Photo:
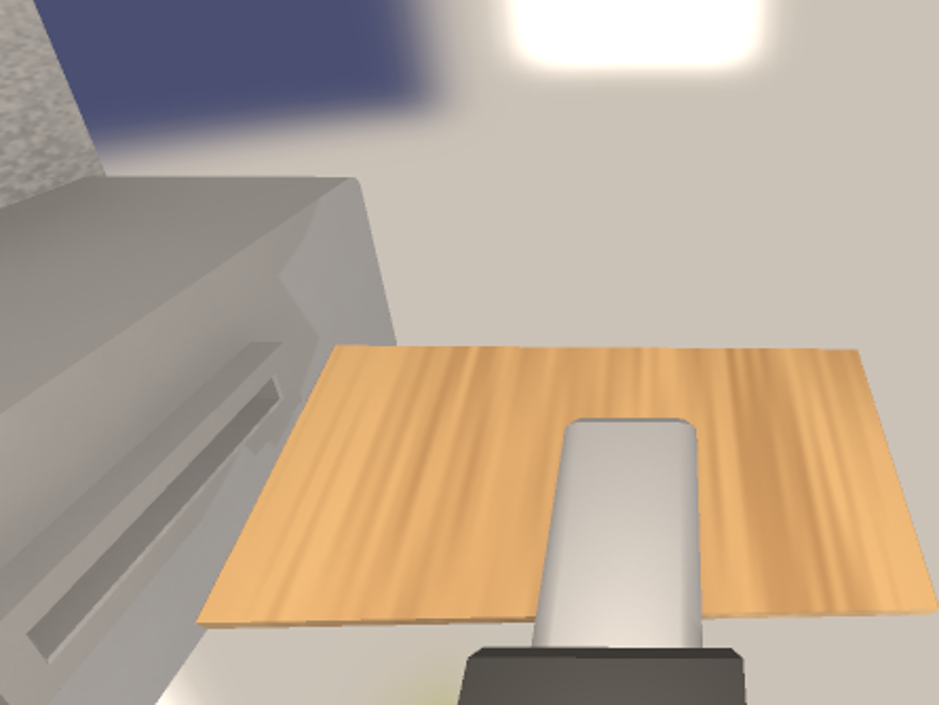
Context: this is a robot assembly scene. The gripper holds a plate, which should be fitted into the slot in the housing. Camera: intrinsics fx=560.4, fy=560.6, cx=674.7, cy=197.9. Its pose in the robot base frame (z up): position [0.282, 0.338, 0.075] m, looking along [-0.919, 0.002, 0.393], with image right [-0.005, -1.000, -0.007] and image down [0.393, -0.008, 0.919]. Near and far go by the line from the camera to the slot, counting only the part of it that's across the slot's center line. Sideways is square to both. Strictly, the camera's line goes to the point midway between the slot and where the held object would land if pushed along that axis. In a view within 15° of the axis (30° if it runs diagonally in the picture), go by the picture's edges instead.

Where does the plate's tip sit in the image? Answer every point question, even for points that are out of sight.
[280, 463]
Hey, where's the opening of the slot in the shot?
[187, 487]
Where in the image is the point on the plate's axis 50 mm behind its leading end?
[612, 462]
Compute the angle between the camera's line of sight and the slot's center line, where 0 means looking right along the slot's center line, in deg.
53°
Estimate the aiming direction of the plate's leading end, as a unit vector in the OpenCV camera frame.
[-1.00, -0.02, -0.06]
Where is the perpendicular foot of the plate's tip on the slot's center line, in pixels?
[276, 487]
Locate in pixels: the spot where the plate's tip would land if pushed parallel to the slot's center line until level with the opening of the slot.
[192, 463]
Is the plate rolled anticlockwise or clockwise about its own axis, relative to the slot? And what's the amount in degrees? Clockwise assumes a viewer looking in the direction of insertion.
anticlockwise, 18°
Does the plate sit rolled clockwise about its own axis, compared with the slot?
no
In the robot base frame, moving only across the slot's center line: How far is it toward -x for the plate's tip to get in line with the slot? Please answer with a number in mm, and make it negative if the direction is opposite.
-2
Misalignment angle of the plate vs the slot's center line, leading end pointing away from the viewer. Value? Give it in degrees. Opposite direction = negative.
-3
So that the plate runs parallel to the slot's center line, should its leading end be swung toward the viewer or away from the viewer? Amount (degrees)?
away, 3°
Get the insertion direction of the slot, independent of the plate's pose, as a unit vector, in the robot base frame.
[0.01, 1.00, 0.00]
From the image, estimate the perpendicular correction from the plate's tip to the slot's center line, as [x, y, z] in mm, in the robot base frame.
[2.0, 0.0, 2.6]
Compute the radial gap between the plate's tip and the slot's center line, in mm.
3 mm
